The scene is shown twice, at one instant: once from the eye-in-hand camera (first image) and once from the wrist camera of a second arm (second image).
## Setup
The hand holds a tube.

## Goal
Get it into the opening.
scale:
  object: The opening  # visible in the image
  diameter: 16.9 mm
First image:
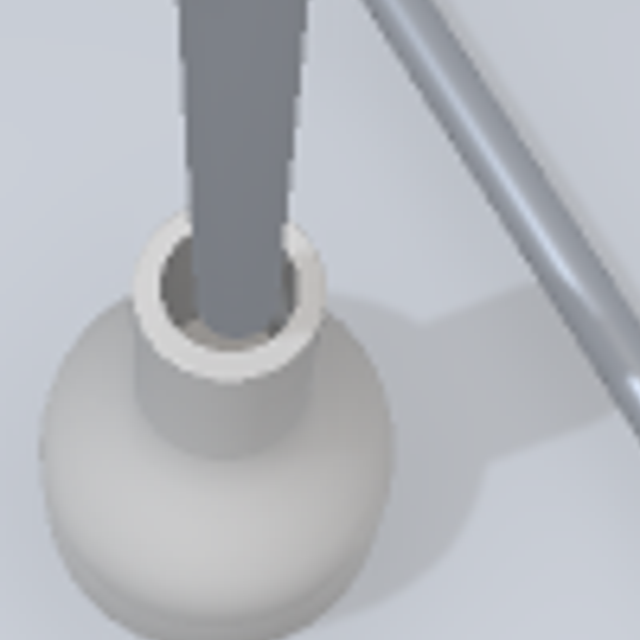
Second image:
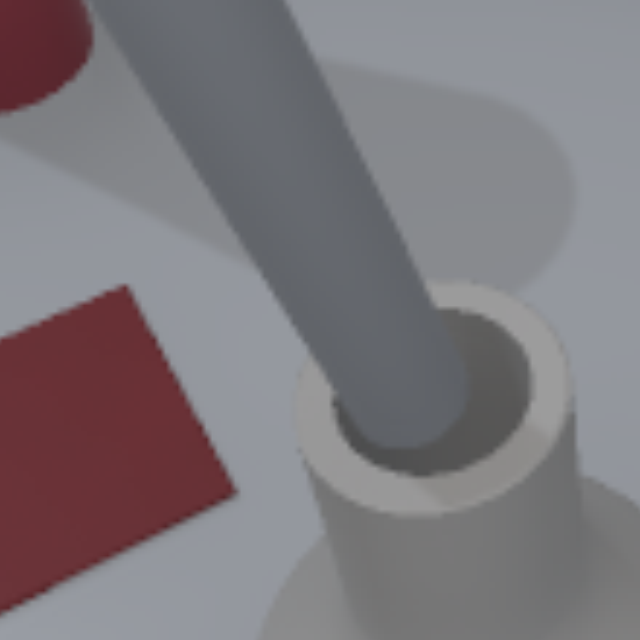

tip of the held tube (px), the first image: (236, 297)
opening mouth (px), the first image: (229, 286)
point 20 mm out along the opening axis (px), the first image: (234, 219)
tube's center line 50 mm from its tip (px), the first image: (239, 181)
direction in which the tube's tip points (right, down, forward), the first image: [-0.02, 0.31, 0.95]
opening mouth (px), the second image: (433, 389)
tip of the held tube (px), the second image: (410, 394)
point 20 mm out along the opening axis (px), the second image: (407, 248)
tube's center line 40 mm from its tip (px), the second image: (252, 109)
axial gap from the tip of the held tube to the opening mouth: 2.6 mm
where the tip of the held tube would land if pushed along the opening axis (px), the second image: (413, 411)
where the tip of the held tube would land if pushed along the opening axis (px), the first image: (236, 306)

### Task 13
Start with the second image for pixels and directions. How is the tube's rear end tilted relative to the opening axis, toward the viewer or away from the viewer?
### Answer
toward

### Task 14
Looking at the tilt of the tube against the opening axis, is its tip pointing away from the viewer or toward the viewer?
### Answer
away

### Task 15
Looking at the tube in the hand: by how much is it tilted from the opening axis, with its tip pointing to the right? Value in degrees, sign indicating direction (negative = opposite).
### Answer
9

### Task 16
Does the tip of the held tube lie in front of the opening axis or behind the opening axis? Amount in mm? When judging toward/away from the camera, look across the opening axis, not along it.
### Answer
in front, 1.8 mm

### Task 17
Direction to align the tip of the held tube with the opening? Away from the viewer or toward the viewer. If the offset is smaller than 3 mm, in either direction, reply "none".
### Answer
none
